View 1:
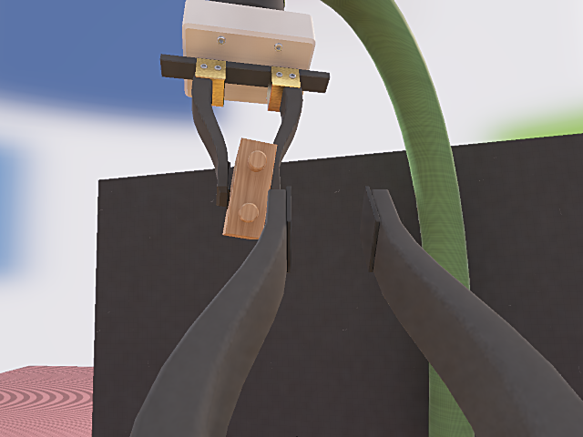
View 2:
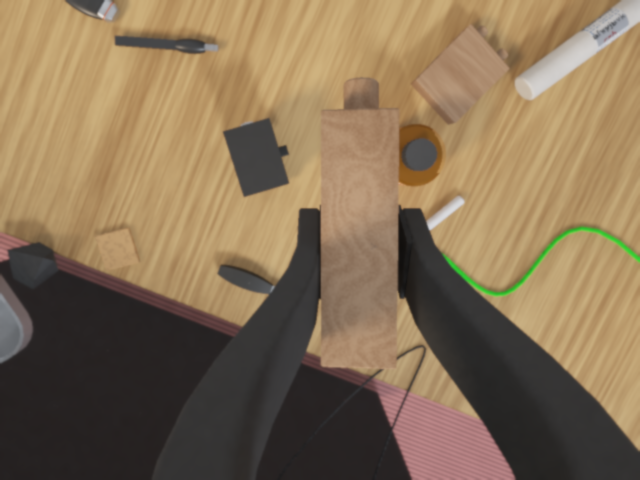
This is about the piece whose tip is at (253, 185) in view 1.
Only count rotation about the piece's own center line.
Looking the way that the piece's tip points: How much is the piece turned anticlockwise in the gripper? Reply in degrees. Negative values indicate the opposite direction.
7.0
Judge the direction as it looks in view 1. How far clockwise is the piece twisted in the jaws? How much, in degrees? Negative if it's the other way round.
7.0
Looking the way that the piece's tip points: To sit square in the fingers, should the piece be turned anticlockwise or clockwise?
Clockwise
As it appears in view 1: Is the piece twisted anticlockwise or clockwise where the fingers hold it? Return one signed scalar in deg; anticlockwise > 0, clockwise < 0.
-7.0
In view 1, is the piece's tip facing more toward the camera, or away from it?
Toward
